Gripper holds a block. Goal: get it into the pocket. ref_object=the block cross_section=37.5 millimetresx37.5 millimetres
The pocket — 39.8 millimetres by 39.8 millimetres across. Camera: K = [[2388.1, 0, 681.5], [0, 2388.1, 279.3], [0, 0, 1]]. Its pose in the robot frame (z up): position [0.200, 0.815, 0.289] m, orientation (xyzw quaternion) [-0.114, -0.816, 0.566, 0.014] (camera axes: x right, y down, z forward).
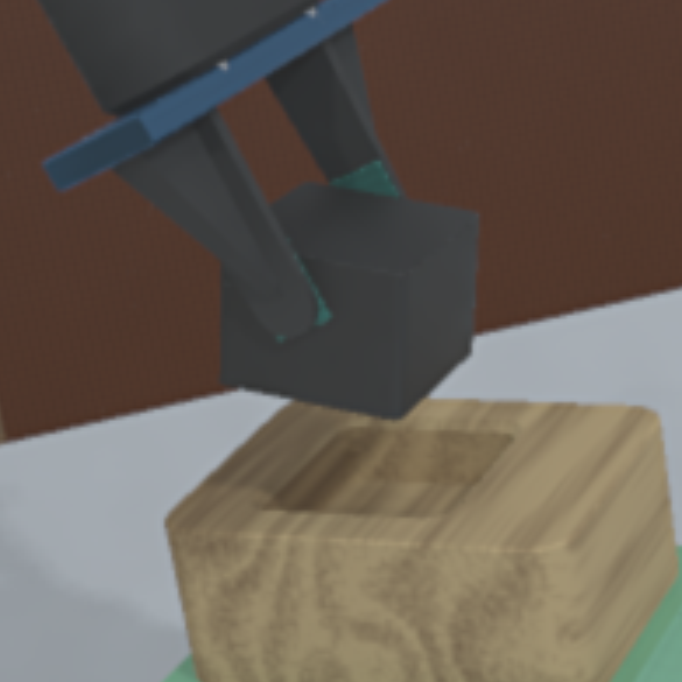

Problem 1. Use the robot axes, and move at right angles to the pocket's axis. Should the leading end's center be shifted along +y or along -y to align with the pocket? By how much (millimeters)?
9.0 mm -y
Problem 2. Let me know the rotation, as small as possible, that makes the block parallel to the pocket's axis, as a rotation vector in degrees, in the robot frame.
[2, 10, 0]
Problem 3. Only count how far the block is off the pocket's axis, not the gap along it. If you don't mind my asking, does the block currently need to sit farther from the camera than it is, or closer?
farther
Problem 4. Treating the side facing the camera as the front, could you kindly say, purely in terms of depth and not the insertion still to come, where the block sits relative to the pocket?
In front of it
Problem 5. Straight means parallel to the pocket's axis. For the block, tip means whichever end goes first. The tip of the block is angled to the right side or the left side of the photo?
It is angled to the left side.
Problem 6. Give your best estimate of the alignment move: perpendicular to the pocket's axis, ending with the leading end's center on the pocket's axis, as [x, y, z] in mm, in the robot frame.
[-4.7, -9.0, 0.0]
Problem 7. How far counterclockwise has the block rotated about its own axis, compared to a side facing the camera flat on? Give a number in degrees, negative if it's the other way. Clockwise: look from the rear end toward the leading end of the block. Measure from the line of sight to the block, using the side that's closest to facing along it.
-24
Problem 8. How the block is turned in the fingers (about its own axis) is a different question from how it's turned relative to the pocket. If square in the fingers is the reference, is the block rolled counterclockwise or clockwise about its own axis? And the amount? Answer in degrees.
2° counterclockwise
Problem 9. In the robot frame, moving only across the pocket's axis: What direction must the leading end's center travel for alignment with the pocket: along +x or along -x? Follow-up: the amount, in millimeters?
4.7 mm -x
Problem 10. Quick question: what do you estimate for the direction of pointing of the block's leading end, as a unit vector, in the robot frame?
[0.18, -0.04, -0.98]
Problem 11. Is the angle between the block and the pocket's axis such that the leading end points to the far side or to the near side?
far side
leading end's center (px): [348, 367]
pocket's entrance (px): [389, 463]
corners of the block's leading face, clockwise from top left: [214, 385], [302, 316], [476, 350], [400, 423]
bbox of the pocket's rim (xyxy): [254, 417, 518, 514]
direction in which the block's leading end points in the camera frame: [-0.08, 0.93, 0.36]
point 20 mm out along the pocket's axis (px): [373, 372]
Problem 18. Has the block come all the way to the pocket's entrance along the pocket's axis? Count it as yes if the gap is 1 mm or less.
no
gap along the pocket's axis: 25.5 mm
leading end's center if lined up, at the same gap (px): [369, 346]
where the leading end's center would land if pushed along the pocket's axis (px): [369, 486]
